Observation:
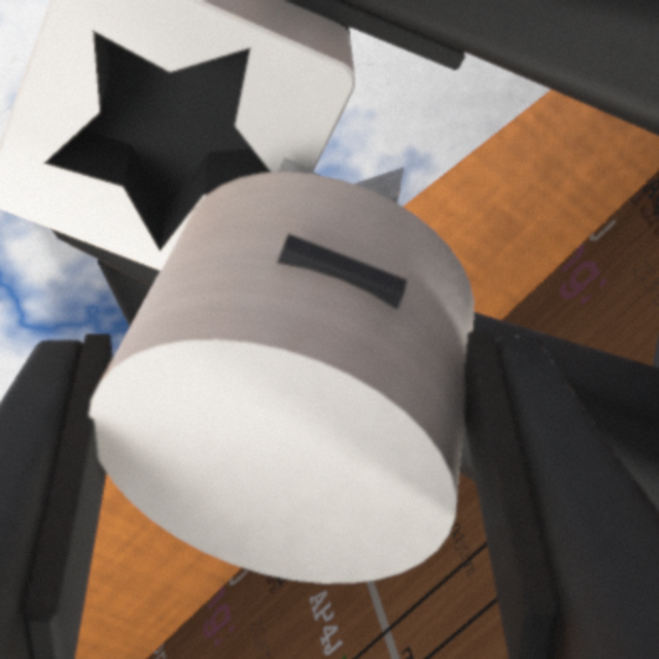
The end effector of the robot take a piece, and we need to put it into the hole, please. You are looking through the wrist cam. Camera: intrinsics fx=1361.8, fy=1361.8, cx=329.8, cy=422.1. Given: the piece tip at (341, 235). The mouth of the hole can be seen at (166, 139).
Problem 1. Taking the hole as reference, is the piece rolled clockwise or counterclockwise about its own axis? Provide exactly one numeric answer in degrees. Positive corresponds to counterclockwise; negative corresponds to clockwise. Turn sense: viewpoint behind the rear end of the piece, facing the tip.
5.3
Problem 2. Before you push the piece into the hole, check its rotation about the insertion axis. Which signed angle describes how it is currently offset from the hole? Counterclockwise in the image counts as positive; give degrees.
+5.3°
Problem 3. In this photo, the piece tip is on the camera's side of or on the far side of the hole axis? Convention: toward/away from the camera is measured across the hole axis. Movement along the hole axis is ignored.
Far side
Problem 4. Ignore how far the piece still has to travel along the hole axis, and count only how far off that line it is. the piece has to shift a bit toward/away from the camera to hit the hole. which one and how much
toward, 9.9 mm
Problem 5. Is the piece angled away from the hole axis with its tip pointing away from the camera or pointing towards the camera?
Away
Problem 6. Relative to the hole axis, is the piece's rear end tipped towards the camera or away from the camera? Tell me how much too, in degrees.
Towards, 2.6°
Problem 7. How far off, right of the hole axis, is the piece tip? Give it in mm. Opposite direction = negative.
20.5
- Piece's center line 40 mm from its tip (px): (288, 415)
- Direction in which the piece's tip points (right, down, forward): [0.13, -0.53, 0.84]
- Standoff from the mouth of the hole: 2.3 mm
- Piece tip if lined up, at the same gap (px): (164, 147)
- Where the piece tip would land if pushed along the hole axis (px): (341, 226)
